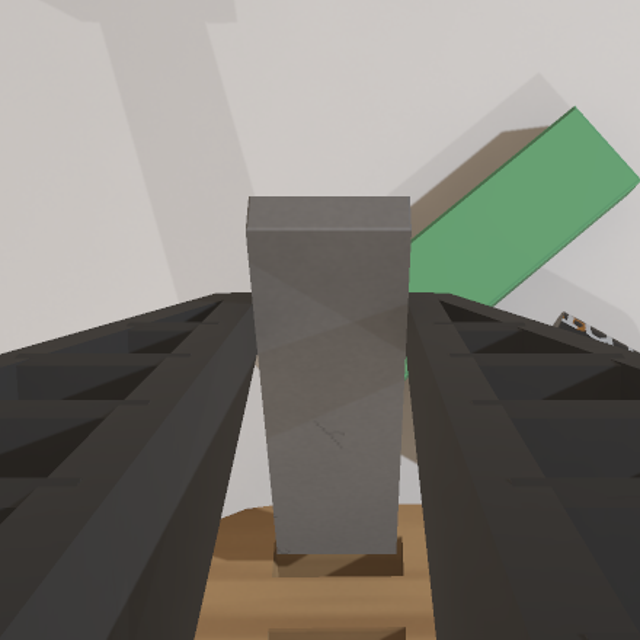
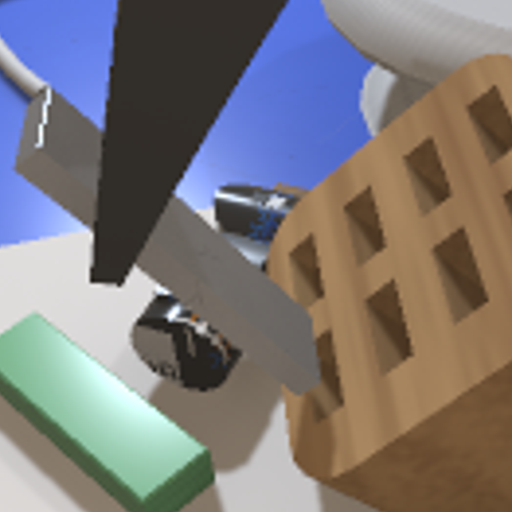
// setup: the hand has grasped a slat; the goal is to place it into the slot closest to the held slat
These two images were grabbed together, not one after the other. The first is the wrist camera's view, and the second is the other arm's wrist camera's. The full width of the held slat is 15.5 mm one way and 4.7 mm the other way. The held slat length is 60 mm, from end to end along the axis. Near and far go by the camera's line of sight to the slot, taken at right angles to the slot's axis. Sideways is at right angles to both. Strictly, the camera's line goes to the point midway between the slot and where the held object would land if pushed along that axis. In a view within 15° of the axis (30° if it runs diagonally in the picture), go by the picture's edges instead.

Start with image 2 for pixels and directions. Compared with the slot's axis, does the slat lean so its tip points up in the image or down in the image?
Down

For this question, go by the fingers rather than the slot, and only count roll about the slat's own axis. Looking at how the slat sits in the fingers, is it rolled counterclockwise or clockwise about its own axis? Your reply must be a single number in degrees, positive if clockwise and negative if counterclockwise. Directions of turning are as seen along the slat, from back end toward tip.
0

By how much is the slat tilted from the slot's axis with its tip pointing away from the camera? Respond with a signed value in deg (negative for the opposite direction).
5

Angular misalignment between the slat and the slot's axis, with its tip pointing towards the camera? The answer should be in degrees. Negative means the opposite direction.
-5

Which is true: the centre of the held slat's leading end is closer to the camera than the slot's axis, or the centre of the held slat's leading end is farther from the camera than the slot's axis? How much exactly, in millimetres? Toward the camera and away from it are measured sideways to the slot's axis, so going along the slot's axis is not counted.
1 mm closer

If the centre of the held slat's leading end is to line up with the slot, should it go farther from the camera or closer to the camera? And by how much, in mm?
1 mm farther

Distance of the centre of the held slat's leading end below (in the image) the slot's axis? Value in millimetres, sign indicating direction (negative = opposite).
-1

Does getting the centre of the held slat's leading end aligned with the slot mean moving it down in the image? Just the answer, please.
Yes

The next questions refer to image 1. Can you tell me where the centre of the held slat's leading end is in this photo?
(337, 539)

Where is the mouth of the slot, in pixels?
(338, 556)

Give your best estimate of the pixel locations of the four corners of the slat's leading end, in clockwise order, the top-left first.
(279, 523), (395, 523), (396, 554), (277, 554)

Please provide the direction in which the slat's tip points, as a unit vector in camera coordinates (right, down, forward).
[0.00, 0.68, 0.73]

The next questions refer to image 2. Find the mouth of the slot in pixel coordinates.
(322, 375)

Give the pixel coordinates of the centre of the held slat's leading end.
(305, 355)

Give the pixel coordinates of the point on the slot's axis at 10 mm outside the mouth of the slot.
(278, 350)

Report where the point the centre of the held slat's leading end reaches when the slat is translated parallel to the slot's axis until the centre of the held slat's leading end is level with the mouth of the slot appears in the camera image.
(329, 369)

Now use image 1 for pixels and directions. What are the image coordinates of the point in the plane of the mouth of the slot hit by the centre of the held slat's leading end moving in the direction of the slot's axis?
(338, 566)

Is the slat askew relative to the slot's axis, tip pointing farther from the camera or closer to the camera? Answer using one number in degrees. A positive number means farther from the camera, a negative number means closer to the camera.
9

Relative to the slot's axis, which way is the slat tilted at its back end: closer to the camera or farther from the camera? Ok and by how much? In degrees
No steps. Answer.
9 degrees closer

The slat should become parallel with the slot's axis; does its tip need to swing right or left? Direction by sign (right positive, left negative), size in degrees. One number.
1
